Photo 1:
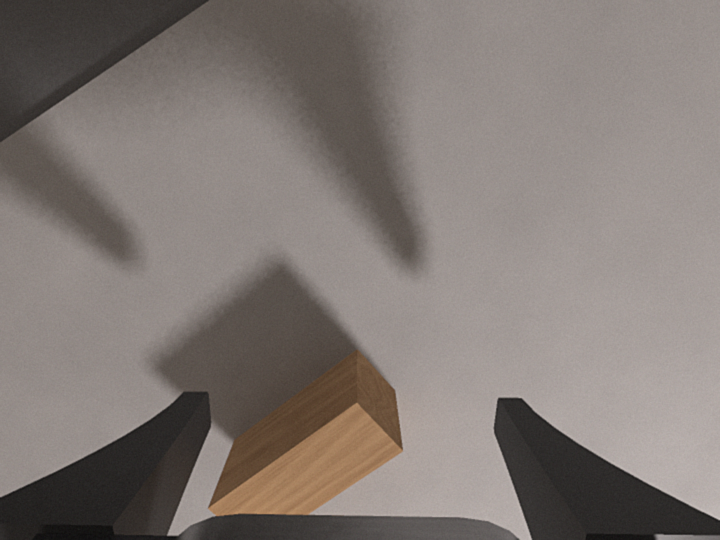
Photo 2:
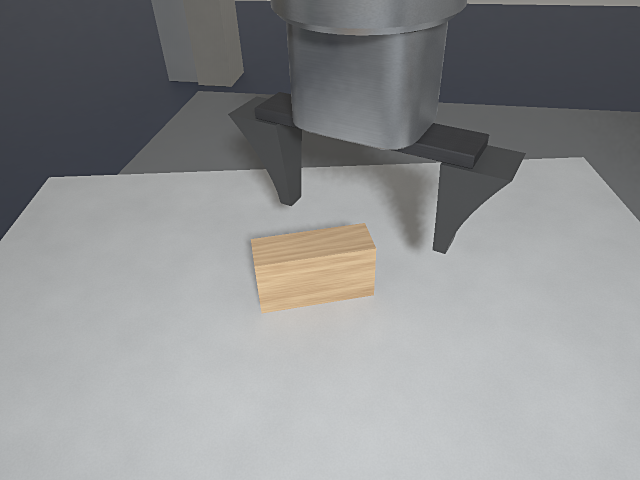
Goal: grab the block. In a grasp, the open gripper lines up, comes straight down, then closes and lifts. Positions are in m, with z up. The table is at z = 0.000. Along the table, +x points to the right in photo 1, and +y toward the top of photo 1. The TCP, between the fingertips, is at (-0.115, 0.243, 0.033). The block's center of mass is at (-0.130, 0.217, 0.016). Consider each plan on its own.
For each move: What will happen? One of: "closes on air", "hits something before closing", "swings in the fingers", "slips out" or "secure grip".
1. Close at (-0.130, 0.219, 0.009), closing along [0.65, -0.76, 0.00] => secure grip
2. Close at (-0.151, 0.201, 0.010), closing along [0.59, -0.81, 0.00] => secure grip
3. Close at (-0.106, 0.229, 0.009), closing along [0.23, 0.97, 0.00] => slips out
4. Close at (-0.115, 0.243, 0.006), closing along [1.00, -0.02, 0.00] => slips out
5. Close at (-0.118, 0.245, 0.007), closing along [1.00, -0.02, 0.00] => slips out
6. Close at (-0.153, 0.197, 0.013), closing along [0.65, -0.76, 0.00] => secure grip
